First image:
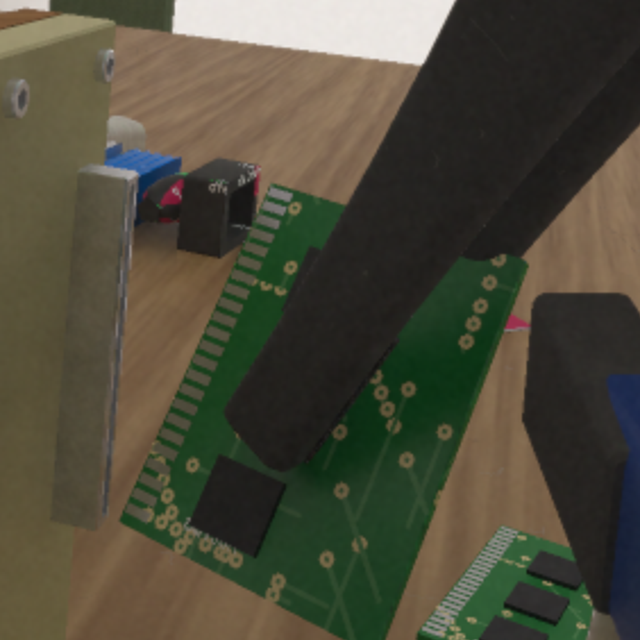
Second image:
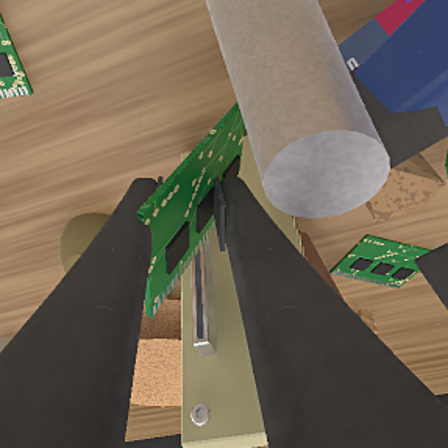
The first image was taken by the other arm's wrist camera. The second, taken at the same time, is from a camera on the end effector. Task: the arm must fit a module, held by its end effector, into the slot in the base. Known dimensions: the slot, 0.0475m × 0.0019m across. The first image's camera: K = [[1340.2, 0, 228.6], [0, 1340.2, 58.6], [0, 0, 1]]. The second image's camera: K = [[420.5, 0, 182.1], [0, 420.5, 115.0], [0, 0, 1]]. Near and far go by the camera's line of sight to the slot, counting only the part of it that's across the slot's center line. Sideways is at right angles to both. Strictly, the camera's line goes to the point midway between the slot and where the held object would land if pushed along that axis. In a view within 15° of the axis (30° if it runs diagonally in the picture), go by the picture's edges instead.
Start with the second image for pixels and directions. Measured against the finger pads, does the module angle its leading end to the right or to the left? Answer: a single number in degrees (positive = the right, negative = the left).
0

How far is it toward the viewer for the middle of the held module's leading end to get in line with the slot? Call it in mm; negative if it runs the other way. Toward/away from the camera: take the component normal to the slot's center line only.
-6.4

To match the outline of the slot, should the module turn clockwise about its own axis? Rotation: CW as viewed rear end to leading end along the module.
No

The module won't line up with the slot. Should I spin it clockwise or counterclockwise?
Spin it 32° counterclockwise.

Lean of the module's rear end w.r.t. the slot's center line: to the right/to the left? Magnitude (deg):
Right, 20°

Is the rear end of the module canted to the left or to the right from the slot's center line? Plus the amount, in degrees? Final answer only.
Right, 20°

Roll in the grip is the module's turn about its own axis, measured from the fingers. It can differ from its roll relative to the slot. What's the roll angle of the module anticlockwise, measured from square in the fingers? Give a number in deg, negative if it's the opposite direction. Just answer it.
-32

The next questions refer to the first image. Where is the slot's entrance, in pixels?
(118, 353)

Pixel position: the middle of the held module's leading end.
(199, 347)

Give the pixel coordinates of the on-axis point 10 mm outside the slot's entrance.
(188, 367)

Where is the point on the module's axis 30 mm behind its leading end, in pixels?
(400, 428)

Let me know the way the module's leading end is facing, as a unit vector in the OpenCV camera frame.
[-0.80, -0.20, 0.57]

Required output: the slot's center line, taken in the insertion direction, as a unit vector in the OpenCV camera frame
[-0.96, -0.13, 0.25]

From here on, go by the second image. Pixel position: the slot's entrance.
(197, 259)

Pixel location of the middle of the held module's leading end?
(198, 247)

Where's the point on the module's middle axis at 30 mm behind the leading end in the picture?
(200, 167)

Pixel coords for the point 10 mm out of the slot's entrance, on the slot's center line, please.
(186, 240)

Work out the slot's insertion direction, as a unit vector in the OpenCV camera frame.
[0.36, 0.74, 0.57]

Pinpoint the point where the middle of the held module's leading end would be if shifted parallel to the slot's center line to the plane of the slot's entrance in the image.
(212, 270)

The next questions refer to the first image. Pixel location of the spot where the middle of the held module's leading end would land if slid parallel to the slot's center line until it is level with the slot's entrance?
(109, 329)

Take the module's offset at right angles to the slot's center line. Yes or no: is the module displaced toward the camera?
Yes

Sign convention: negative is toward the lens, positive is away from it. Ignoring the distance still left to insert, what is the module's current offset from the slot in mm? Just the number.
-6.0
